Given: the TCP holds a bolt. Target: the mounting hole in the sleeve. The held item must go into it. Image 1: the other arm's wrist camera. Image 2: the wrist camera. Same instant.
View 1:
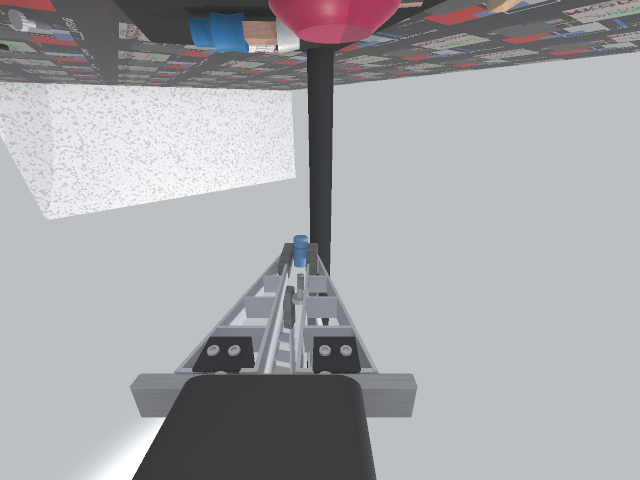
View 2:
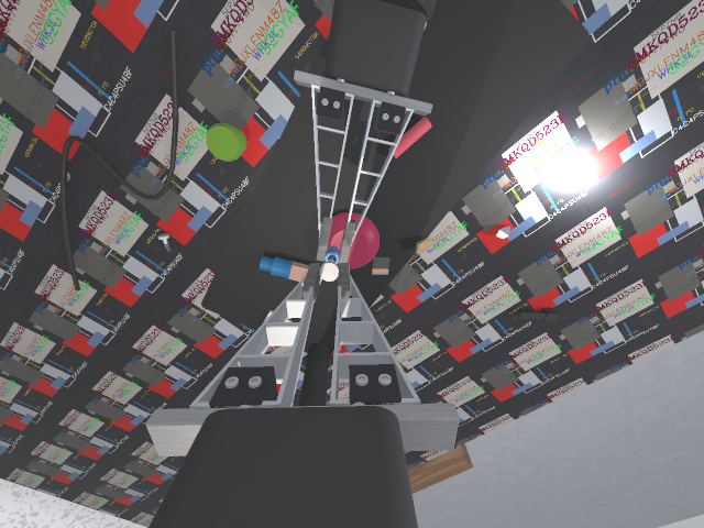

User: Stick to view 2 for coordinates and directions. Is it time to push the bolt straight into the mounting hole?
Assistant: Yes. It's lined up and straight, so guide it straight in.
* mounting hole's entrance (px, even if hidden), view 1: (300, 264)
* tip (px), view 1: (300, 274)
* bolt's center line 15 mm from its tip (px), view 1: (300, 291)
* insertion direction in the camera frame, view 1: [0.02, -0.96, -0.29]
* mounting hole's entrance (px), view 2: (332, 259)
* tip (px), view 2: (330, 262)
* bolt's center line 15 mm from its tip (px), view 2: (329, 268)
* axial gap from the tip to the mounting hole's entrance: 9 mm
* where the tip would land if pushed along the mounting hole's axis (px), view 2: (331, 259)
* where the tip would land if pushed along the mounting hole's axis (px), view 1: (300, 264)
